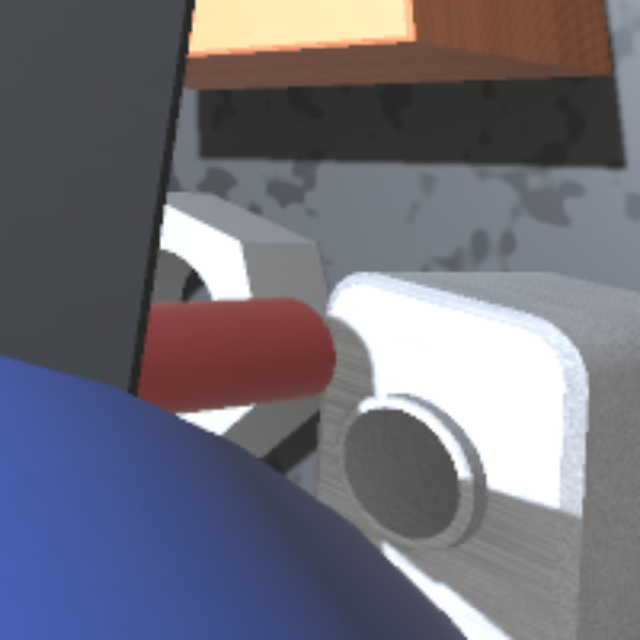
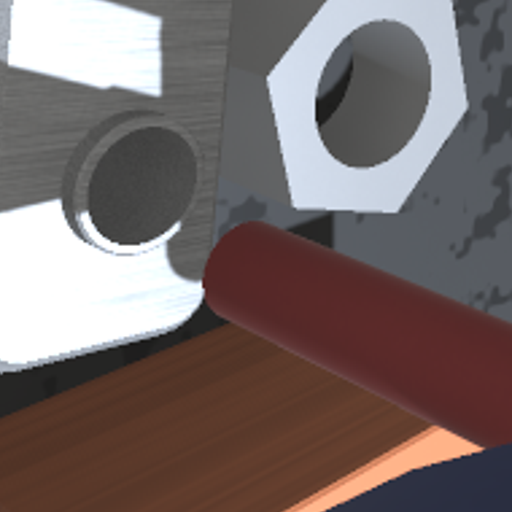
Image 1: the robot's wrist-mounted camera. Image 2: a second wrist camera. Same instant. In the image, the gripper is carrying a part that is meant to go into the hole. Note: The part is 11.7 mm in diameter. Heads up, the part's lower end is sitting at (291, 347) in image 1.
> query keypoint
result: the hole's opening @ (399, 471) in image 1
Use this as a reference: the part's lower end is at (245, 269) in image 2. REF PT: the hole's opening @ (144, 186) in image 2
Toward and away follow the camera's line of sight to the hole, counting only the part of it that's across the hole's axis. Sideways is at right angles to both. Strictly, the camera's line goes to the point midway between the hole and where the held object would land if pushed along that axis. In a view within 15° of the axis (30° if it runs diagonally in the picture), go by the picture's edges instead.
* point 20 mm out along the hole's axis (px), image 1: (290, 488)
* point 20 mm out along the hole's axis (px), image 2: (249, 234)

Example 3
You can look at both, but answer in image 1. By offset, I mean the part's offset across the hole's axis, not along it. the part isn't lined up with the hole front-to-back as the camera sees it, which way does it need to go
forward, toward the camera

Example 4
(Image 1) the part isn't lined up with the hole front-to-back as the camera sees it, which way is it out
back, away from the camera
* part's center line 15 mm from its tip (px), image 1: (210, 354)
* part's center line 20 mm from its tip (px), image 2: (355, 319)
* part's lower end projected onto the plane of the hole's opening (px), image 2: (224, 258)

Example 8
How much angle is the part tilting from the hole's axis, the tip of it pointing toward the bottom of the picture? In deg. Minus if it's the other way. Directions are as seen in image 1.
-1.1

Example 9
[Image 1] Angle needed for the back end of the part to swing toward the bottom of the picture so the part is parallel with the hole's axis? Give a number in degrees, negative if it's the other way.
-1.1

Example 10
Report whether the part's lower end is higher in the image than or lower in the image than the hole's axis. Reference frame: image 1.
higher
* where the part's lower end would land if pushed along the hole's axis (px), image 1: (313, 345)

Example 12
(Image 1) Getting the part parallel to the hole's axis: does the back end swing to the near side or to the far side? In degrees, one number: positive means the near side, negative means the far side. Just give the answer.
0.5

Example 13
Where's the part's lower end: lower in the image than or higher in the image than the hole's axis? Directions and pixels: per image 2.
lower

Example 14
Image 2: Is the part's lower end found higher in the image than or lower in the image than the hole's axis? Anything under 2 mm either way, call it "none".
lower
